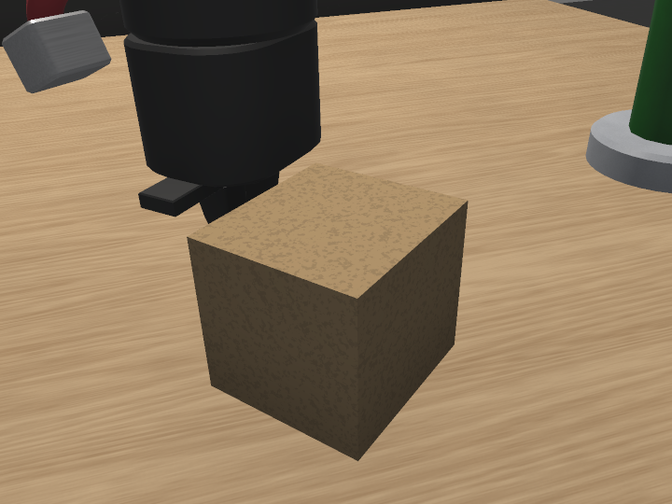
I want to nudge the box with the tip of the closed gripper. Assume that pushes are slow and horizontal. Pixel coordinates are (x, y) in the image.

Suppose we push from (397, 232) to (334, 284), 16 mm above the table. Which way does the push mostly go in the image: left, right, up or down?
left

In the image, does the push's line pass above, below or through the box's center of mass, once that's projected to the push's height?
Above it

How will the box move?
It slides, and turns counterclockwise by about 15° (seen from above).
